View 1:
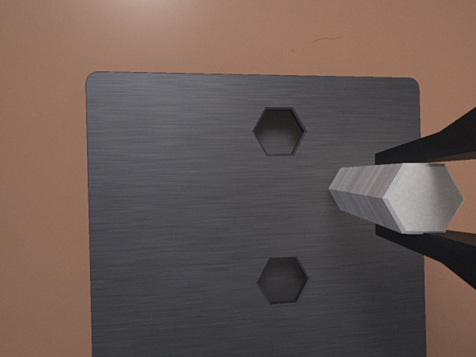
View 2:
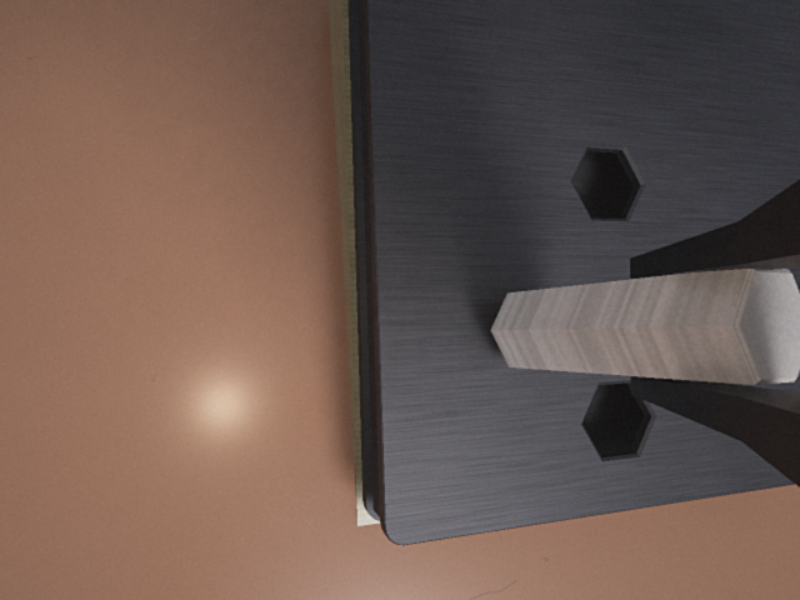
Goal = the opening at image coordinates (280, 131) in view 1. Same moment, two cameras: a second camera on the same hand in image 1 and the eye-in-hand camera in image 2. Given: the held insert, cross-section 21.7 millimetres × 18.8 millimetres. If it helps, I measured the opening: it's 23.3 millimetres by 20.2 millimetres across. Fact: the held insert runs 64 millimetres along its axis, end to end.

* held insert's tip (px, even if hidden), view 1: x=352, y=188
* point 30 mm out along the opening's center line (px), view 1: x=302, y=119
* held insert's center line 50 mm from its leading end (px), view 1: x=402, y=195
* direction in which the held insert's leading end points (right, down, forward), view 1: [0.03, -0.01, 1.00]
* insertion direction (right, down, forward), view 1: [-0.14, 0.01, 0.99]
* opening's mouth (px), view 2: x=619, y=420
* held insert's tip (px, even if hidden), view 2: x=522, y=330
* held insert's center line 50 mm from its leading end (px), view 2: x=700, y=326
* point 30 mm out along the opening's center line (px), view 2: x=705, y=440
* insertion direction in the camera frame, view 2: [-0.30, 0.04, 0.95]
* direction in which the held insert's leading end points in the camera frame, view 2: [-0.46, 0.06, 0.89]
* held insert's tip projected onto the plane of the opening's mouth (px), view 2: x=515, y=329
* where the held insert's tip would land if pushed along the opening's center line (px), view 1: x=348, y=188
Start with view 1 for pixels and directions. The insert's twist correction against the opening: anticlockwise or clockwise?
The twist correction is anticlockwise.
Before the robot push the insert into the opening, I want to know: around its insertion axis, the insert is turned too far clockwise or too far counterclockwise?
Too far clockwise
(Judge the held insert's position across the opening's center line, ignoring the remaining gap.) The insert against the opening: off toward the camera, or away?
away
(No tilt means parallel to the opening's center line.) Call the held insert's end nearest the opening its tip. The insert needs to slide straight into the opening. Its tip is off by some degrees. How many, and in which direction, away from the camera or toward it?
10 degrees, away from the camera.
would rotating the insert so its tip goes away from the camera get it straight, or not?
no
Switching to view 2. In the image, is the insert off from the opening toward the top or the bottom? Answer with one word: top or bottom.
top
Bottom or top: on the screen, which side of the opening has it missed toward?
top
